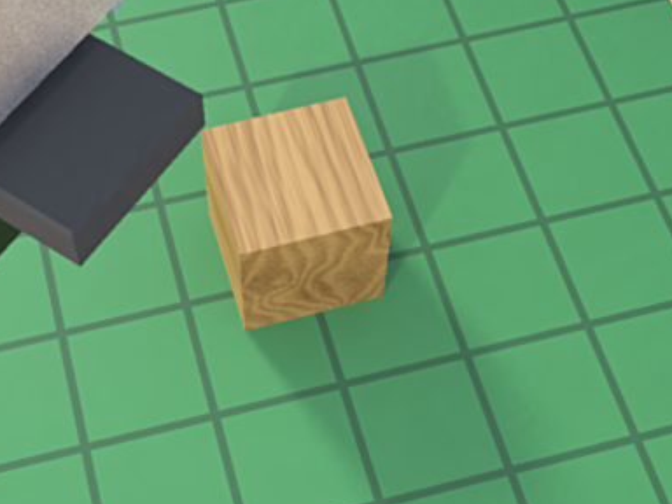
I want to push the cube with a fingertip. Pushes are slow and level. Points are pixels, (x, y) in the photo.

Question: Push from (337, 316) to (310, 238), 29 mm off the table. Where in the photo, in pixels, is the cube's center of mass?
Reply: (294, 215)

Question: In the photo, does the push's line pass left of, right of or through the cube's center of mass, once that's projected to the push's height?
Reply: Through it

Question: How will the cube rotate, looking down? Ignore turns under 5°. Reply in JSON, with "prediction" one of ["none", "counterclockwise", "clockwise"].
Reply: {"prediction": "none"}
